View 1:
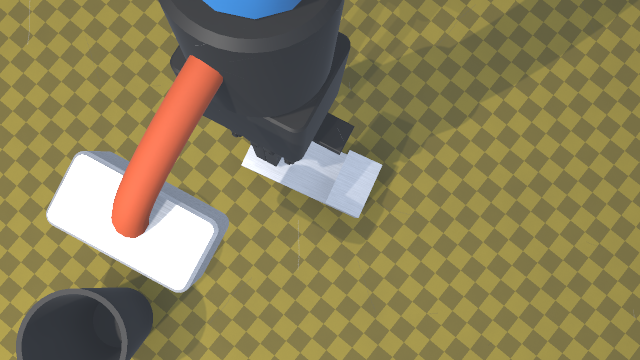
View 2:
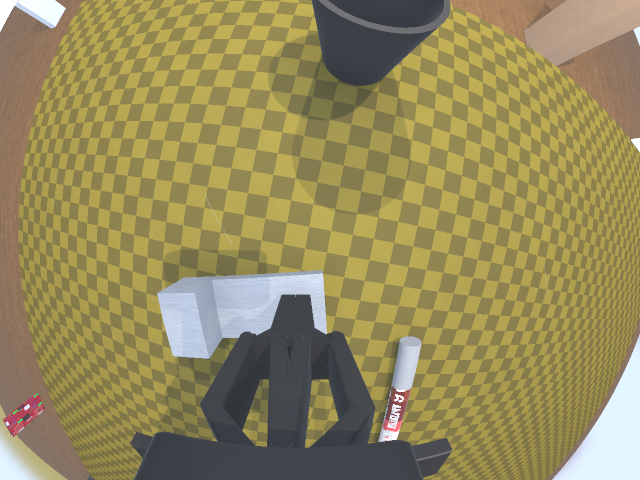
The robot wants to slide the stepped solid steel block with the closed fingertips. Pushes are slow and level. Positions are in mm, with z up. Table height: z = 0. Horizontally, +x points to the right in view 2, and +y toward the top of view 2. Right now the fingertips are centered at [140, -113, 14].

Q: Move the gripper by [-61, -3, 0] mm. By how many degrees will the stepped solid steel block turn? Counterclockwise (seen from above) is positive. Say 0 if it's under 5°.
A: 0

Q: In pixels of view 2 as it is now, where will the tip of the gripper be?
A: [205, 311]

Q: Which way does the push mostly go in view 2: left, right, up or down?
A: left

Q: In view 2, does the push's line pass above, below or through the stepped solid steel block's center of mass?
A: Through it
